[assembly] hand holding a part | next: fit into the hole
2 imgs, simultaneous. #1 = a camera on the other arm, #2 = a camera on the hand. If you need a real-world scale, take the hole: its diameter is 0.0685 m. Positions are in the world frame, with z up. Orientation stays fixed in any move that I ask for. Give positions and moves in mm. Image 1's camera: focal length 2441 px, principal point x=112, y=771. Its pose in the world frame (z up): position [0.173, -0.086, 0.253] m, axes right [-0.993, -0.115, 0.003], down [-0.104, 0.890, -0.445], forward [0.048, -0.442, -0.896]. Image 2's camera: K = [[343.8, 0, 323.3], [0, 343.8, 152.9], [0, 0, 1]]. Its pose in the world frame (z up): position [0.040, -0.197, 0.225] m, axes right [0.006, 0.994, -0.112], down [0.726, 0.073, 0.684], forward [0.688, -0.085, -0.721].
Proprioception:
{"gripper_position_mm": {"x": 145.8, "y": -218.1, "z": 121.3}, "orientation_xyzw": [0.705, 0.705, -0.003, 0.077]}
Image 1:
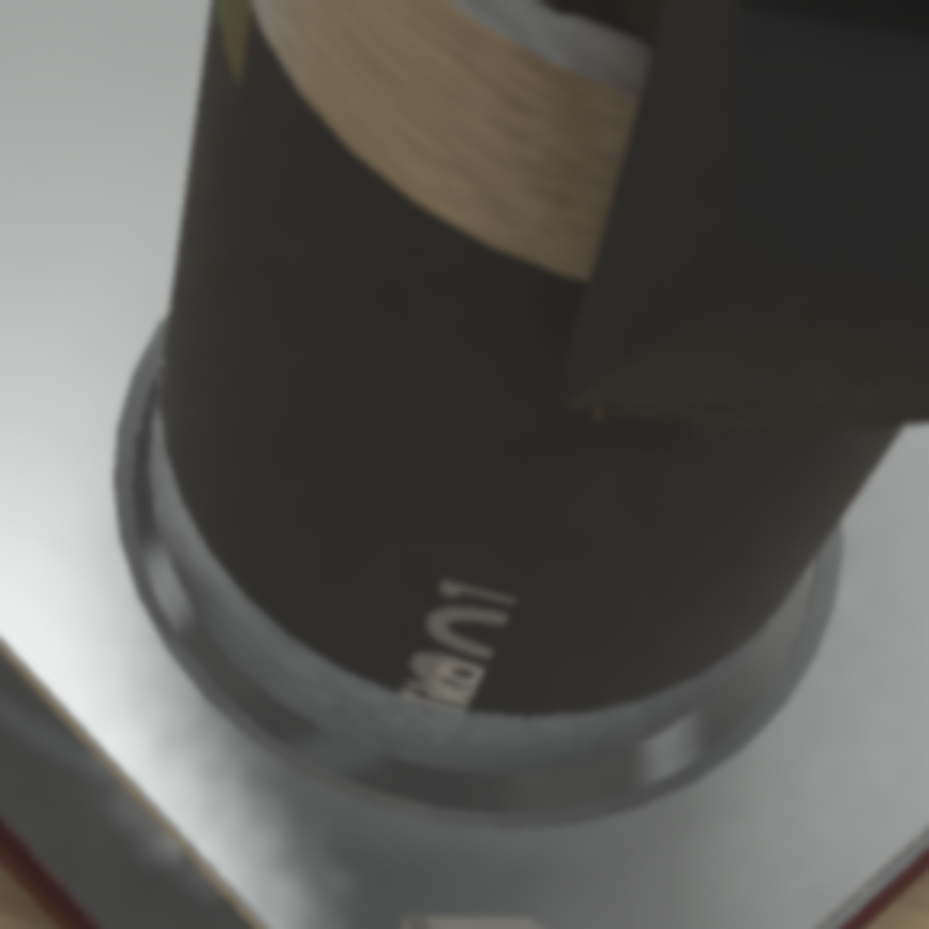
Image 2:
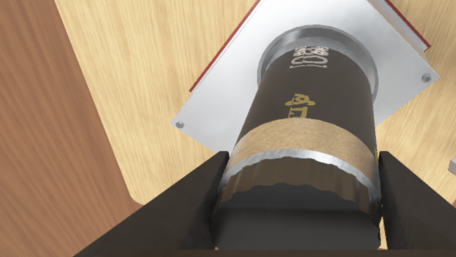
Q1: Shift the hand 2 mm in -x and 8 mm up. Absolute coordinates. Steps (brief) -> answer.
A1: Now at {"x": 145.8, "y": -218.1, "z": 121.3}
Move by {"x": -2.0, "y": 0.0, "z": 8.0}
x: 145.8 - 2.0 = 143.8
y: -218.1 + 0.0 = -218.1
z: 121.3 + 8.0 = 129.3
Answer: {"x": 143.8, "y": -218.1, "z": 129.3}
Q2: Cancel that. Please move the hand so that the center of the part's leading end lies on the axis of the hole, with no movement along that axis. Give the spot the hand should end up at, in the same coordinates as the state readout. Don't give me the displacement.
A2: {"x": 144.7, "y": -218.2, "z": 121.2}
